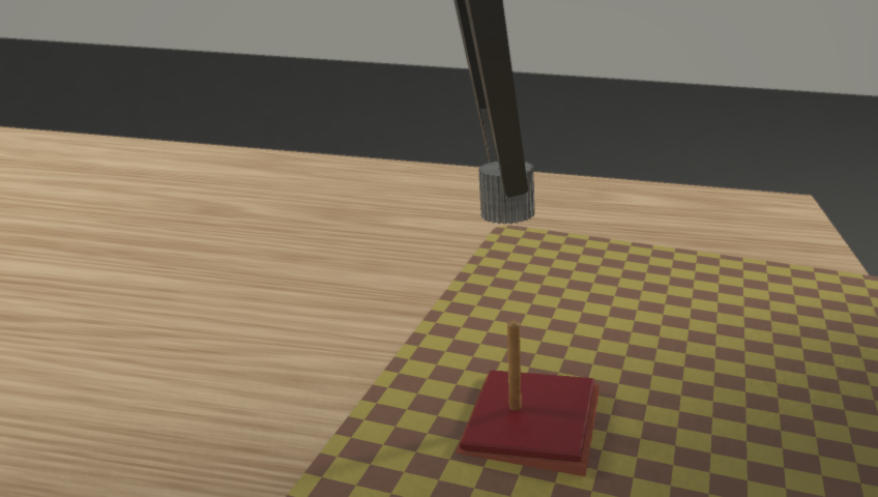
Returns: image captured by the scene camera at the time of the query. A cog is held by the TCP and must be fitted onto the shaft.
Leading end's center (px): (507, 214)
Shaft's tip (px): (513, 322)
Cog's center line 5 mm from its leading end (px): (507, 202)
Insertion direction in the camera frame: [0.05, 0.93, 0.36]
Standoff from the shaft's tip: 44 mm
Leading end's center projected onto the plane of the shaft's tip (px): (510, 317)
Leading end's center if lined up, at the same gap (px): (511, 218)
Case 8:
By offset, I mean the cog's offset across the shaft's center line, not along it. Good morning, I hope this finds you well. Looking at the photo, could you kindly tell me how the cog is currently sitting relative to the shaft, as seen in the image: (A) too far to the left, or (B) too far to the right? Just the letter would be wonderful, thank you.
A
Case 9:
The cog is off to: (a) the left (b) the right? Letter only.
a
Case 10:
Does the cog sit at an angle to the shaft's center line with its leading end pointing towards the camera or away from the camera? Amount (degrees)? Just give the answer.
Away, 2 degrees
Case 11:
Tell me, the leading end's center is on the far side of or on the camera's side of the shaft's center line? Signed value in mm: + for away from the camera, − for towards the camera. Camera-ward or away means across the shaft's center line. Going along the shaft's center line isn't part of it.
5
